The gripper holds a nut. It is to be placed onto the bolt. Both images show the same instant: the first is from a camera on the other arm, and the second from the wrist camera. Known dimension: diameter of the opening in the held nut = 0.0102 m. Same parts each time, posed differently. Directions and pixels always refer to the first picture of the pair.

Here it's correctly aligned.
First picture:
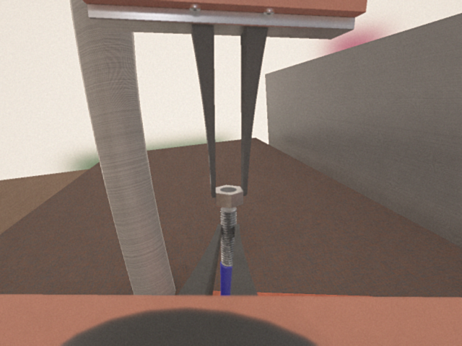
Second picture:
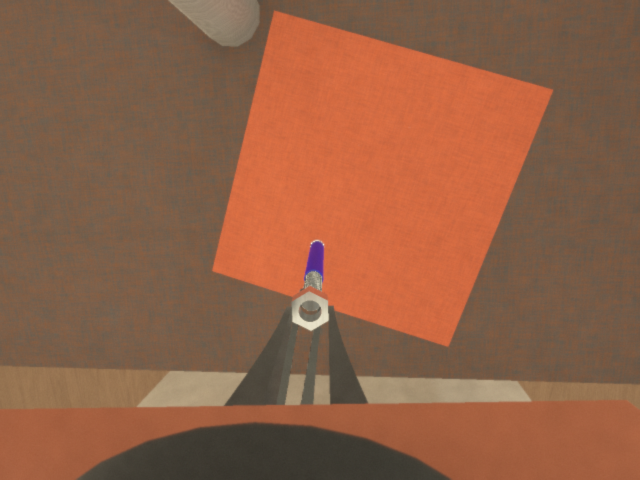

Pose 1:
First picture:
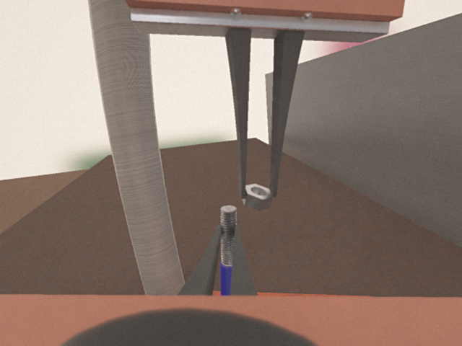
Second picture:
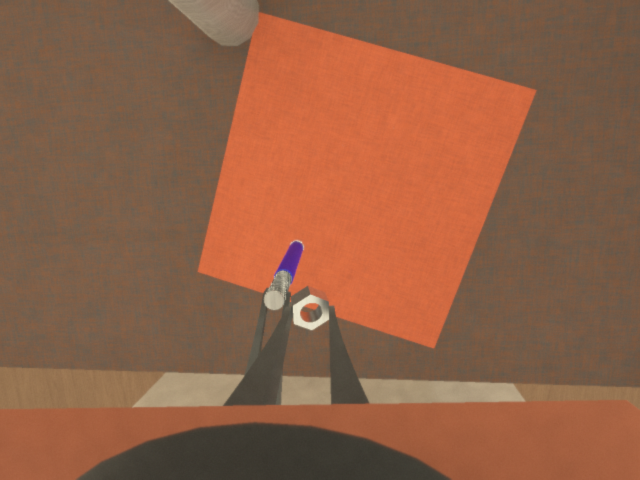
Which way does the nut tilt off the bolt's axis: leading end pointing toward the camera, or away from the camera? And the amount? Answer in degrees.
Away, 9.6 degrees

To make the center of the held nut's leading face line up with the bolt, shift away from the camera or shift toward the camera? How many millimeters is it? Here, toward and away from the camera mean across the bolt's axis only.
Toward, 2.9 mm
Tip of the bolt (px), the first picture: (228, 208)

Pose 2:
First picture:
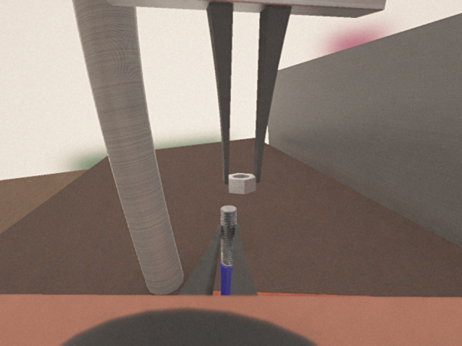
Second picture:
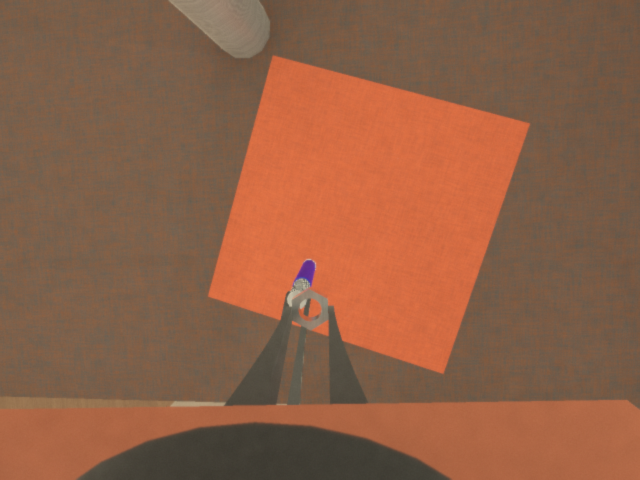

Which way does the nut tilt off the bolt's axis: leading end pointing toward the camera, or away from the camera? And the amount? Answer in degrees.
Toward, 2.8 degrees

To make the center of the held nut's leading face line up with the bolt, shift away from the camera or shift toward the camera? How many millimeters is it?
Toward, 0.9 mm
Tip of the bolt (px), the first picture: (228, 208)
